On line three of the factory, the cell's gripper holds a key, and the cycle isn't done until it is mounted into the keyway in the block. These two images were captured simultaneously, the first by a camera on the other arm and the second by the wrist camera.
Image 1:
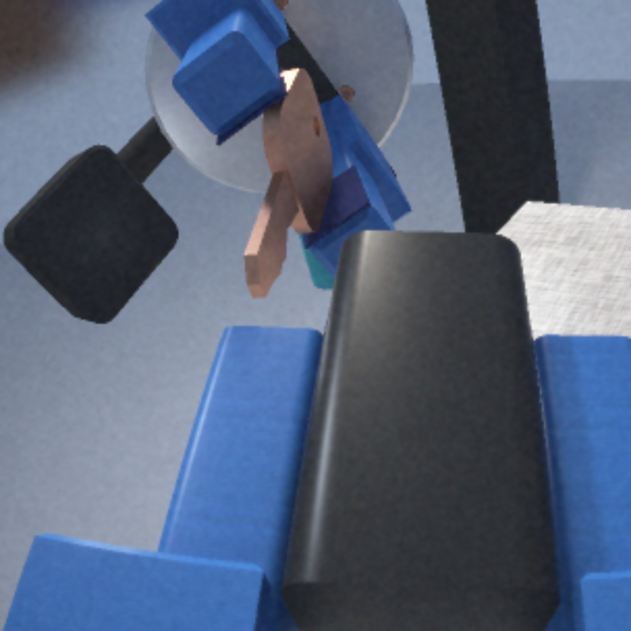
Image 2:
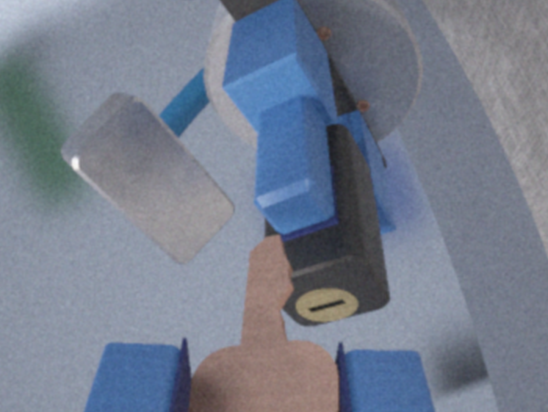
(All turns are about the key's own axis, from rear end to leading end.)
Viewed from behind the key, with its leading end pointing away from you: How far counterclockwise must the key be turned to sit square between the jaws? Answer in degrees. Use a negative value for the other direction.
-21

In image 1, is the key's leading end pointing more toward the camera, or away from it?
Toward
